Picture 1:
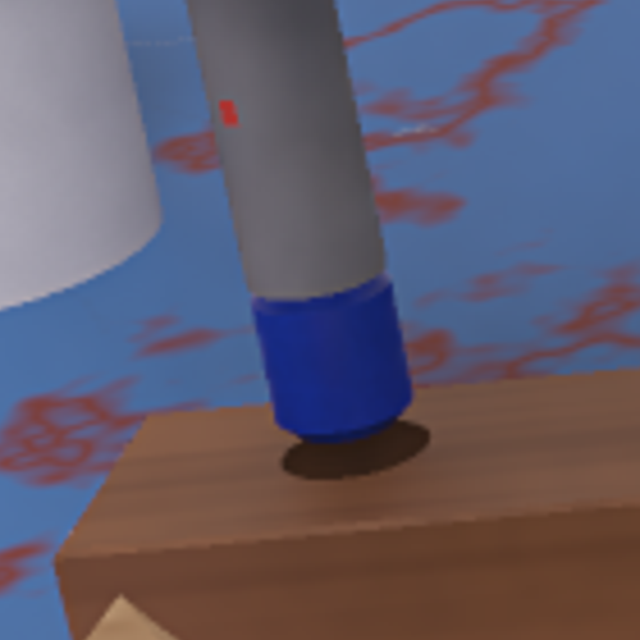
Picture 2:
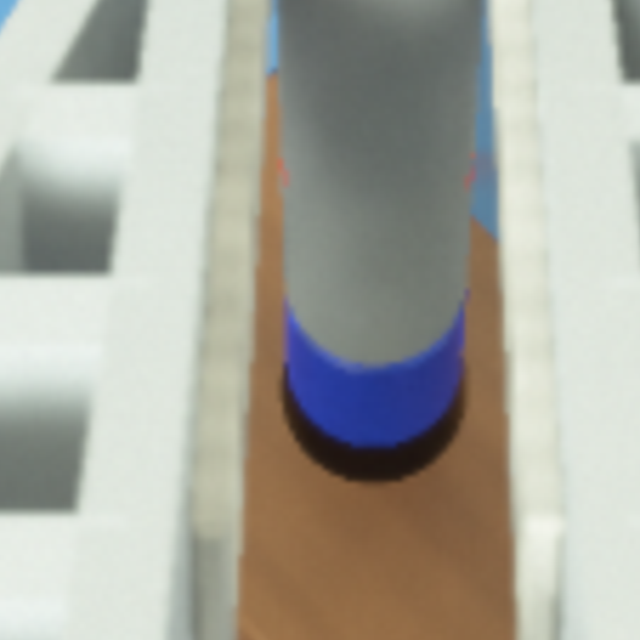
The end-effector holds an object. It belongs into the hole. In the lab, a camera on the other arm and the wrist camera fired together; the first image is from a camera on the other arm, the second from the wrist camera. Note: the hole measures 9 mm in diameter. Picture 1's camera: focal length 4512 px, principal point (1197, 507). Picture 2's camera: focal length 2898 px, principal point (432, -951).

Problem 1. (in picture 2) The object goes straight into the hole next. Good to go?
Yes. It's lined up and straight, so push it straight in.

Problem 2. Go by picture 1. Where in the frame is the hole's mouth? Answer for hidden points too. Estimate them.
(355, 449)

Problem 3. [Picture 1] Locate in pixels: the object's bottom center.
(347, 422)

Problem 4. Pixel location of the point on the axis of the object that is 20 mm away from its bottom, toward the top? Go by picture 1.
(282, 104)

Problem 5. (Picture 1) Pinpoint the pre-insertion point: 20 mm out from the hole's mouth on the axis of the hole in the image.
(289, 133)

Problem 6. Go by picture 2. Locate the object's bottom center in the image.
(374, 365)

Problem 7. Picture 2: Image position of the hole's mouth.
(374, 386)

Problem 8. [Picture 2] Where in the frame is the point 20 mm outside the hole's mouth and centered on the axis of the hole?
(375, 185)

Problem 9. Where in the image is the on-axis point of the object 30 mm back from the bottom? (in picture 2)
(379, 39)

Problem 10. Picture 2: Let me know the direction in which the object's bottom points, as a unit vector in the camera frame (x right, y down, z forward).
[-0.02, 0.74, 0.67]

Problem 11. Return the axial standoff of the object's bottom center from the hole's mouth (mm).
2 mm

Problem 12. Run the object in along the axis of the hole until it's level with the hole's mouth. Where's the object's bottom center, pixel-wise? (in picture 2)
(374, 381)

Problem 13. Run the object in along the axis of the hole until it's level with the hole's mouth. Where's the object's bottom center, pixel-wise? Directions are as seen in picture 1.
(353, 448)
